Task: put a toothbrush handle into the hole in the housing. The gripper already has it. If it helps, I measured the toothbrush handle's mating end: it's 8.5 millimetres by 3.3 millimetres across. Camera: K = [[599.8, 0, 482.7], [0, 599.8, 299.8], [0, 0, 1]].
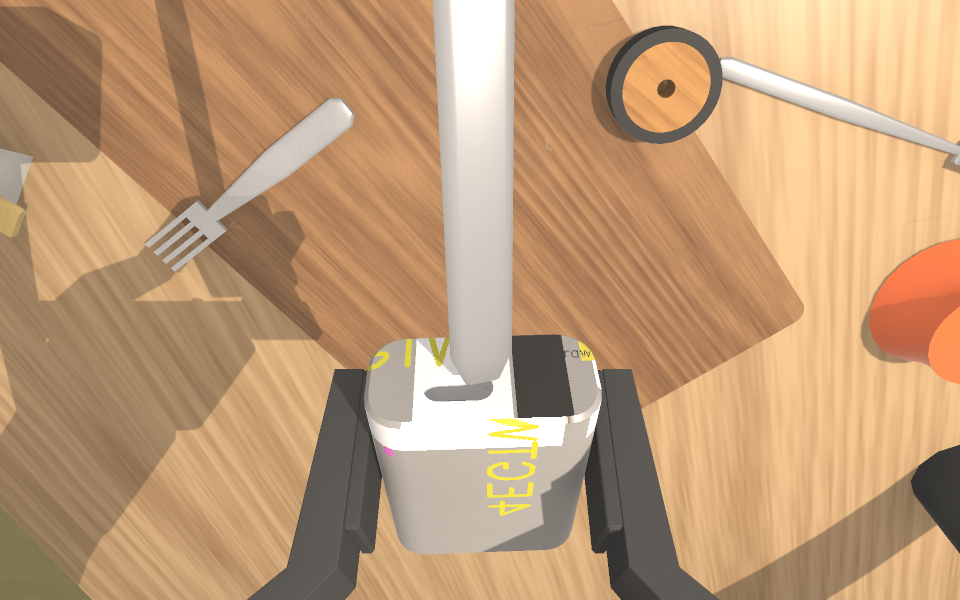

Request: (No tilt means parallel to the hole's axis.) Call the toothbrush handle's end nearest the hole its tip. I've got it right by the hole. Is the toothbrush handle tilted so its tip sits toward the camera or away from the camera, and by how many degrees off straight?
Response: Tip toward the camera, 17°
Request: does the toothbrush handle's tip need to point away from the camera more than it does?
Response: yes
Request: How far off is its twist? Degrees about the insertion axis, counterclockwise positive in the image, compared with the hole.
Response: +17
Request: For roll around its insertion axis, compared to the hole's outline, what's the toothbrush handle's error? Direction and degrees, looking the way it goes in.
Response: Counterclockwise 17°
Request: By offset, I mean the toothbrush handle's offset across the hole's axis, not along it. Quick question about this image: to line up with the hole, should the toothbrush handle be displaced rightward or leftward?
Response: It should be displaced leftward.
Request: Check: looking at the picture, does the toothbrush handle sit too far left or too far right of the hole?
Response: Too far right
